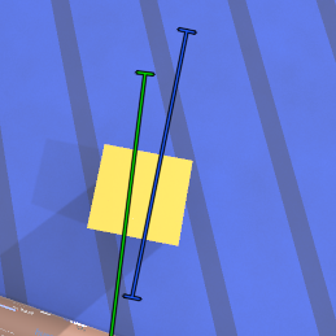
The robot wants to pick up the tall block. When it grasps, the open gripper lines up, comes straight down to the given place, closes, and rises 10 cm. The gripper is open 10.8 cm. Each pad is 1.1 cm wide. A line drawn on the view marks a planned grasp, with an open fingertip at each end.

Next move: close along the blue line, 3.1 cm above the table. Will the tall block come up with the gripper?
Yes.
